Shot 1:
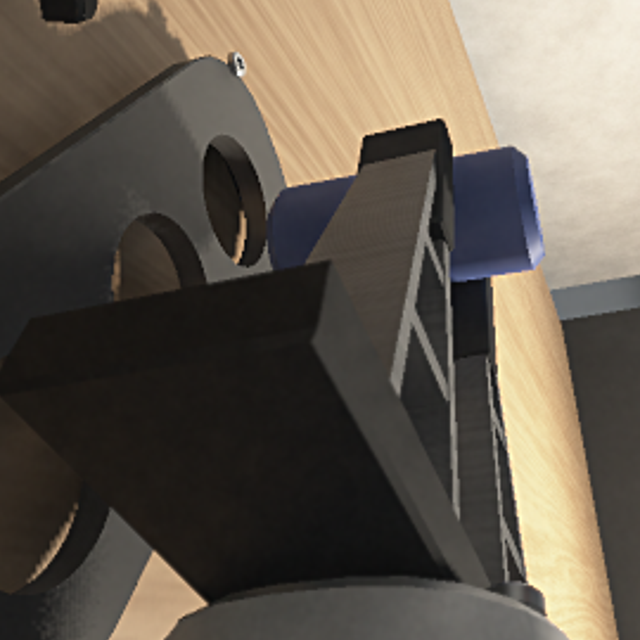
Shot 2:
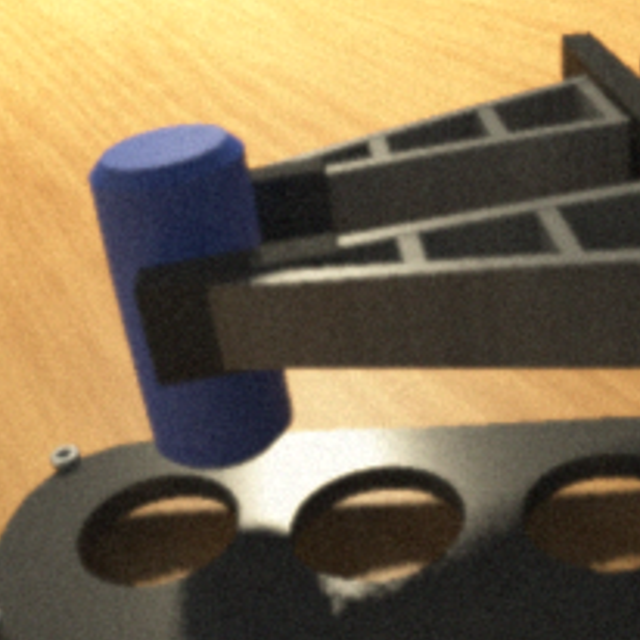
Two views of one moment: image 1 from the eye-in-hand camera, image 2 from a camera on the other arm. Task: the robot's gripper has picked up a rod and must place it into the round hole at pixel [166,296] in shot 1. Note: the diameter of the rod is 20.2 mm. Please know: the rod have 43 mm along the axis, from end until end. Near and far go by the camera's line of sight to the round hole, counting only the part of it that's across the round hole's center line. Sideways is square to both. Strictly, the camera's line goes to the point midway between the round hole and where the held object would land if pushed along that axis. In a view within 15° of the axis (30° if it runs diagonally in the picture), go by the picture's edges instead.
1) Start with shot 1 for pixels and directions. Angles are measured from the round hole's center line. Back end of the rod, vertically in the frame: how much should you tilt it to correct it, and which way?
2°, up
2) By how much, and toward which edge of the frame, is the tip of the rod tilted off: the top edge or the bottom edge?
2° toward the top edge
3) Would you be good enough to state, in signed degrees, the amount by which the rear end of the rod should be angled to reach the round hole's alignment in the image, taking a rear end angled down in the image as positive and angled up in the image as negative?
-2°
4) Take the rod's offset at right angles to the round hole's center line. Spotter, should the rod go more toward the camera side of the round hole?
Yes
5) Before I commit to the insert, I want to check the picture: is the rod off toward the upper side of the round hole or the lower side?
It's off toward the upper side in the picture.
